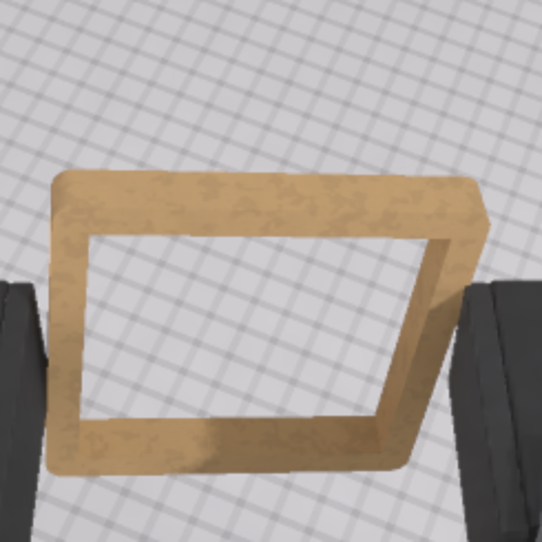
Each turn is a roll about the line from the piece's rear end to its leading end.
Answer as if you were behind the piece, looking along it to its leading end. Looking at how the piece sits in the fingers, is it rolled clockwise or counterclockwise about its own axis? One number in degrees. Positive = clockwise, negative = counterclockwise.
7
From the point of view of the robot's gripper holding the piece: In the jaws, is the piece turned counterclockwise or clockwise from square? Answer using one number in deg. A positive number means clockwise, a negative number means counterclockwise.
7
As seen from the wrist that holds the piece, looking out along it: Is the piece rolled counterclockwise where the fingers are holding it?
no
